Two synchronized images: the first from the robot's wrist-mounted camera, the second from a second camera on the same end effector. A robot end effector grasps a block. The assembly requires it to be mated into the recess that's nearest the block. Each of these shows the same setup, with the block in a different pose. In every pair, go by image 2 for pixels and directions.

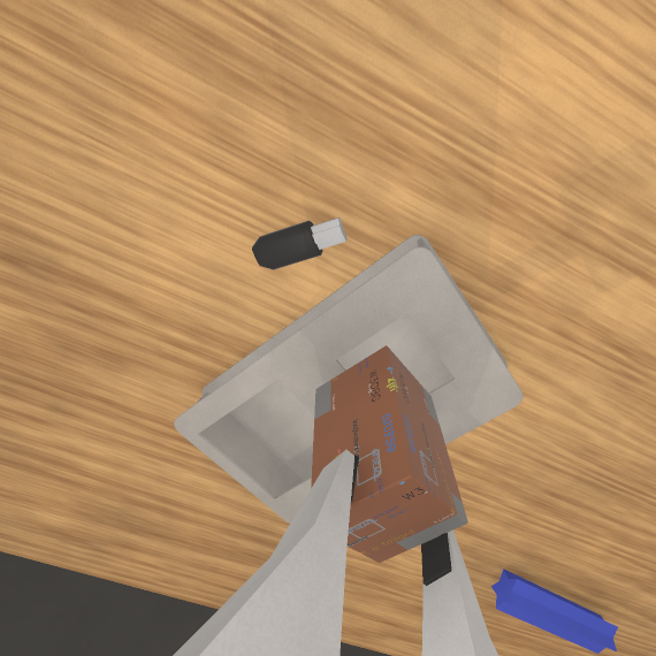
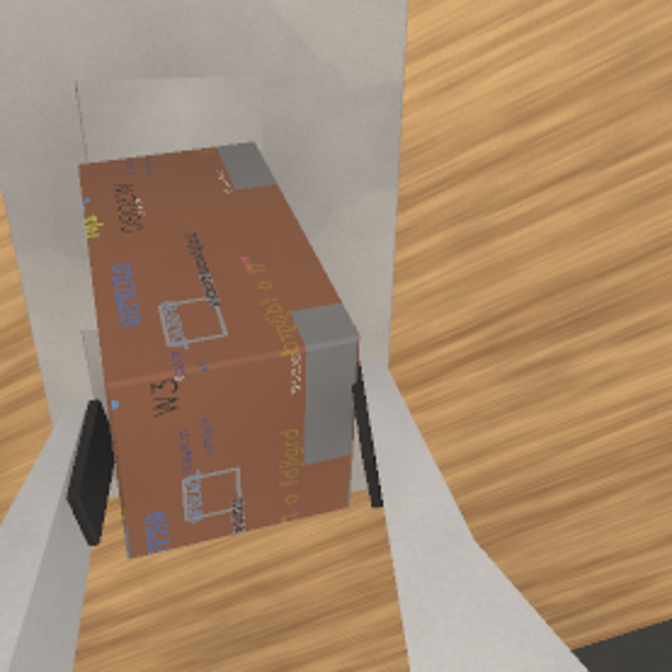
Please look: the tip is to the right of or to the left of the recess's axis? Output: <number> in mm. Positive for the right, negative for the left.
2.1

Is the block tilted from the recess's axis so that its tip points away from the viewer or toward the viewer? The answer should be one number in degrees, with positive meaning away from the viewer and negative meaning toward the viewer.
3

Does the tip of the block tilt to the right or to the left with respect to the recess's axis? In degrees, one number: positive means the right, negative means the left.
-14

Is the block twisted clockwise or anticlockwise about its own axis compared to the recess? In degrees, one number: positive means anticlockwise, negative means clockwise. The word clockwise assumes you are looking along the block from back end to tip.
-1
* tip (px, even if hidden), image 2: [173, 225]
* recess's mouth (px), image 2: [175, 159]

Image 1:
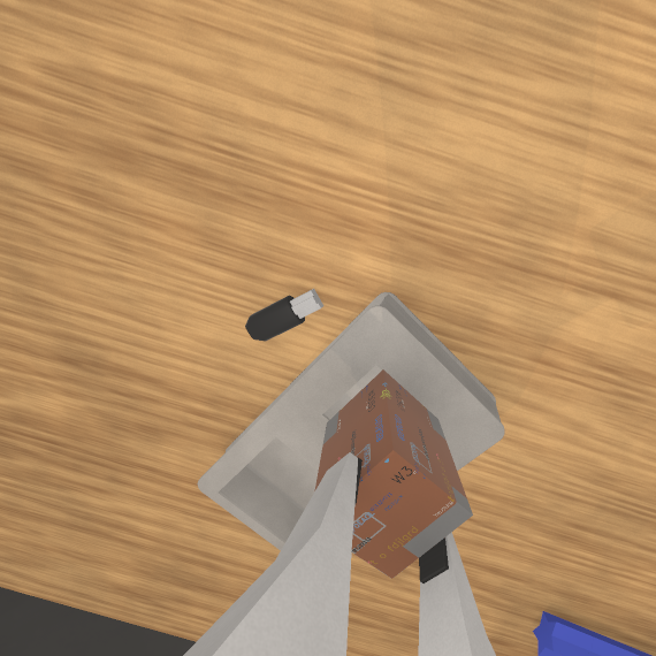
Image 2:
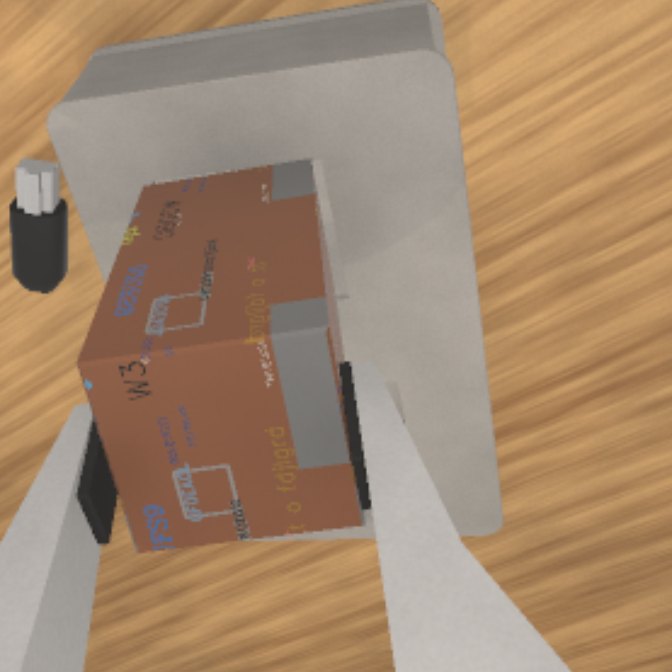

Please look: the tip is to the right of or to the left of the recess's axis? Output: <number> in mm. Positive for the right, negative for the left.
-2.3

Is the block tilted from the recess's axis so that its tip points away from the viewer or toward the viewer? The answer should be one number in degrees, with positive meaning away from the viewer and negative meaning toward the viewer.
10

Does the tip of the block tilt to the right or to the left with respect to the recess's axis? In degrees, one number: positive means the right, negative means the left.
-4

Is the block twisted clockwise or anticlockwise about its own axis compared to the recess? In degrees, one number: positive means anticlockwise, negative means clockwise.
-1
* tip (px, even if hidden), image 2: [242, 246]
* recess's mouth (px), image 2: [252, 241]

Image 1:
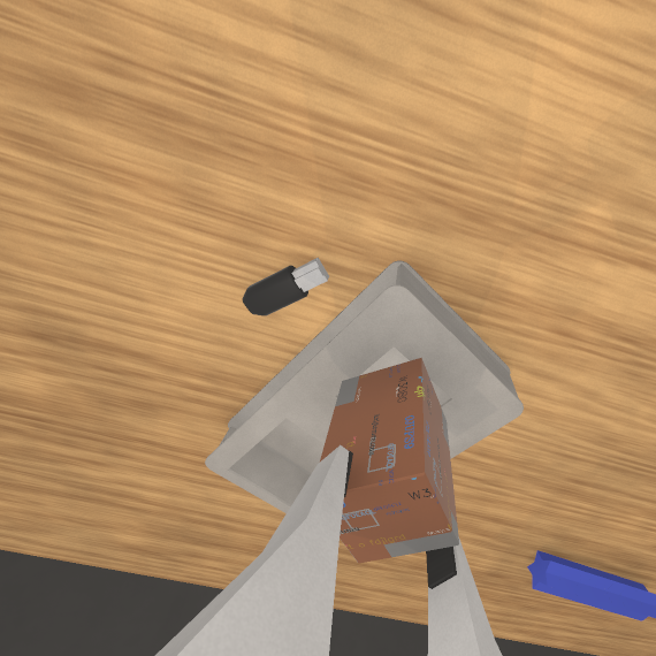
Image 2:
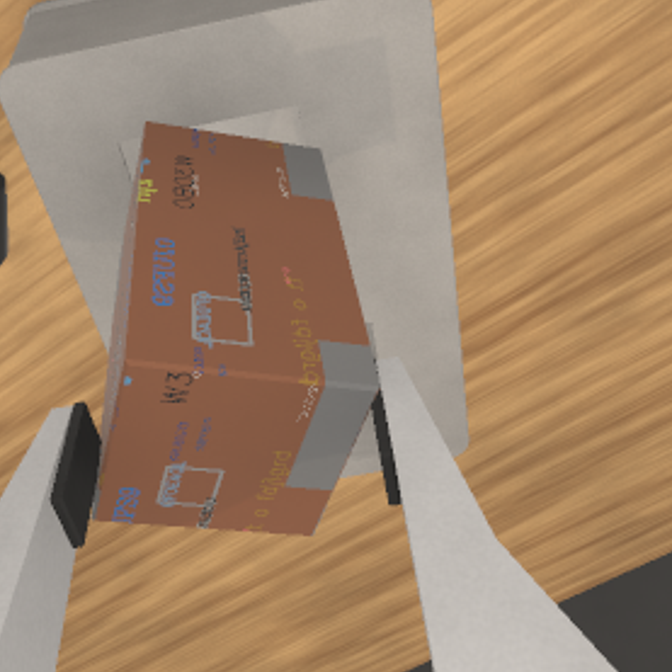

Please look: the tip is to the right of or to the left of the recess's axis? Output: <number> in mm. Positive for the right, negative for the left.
-2.7

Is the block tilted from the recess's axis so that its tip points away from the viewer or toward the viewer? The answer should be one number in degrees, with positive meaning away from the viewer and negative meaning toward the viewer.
0

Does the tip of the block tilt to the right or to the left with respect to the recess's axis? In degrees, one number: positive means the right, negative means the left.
0

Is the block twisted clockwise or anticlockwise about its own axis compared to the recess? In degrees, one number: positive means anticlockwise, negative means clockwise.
-24
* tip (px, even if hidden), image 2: [216, 204]
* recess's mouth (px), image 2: [226, 196]

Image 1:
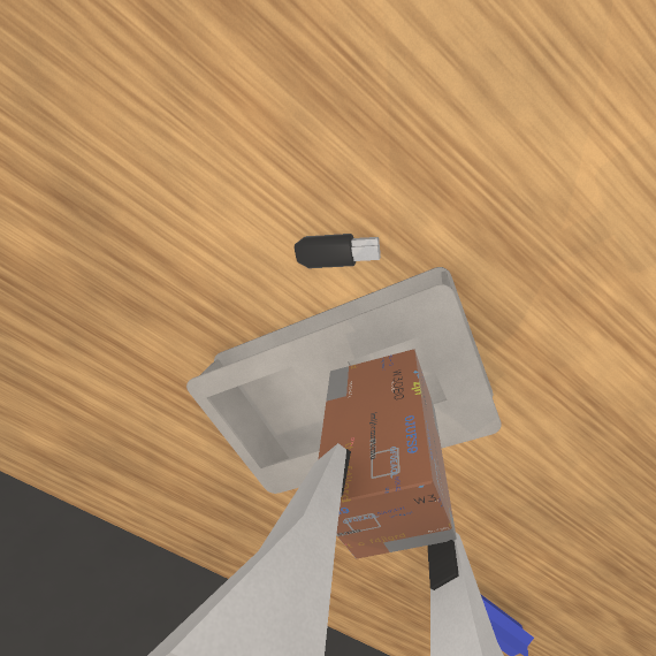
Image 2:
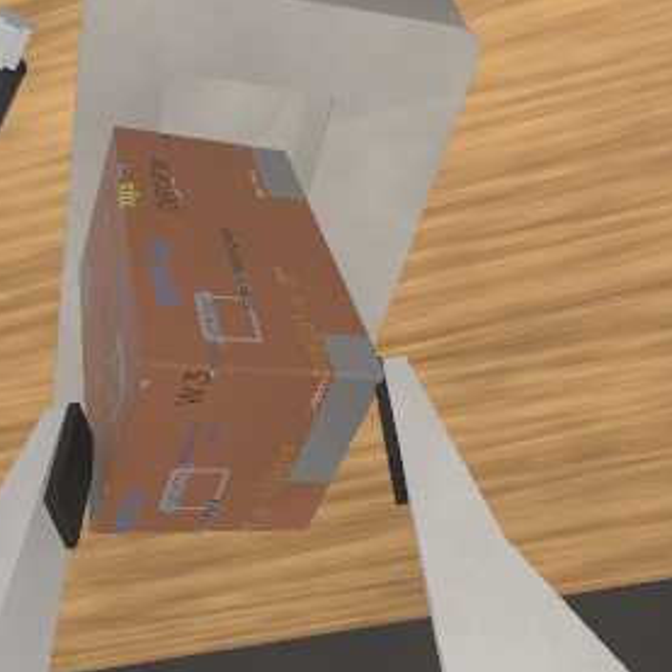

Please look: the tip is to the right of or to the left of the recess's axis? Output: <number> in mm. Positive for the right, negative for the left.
-13.5

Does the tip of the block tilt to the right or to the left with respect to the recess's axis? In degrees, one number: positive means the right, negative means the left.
-13

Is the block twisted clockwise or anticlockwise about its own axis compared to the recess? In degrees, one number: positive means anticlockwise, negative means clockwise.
-7
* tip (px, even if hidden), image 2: [180, 209]
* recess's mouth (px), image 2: [237, 153]
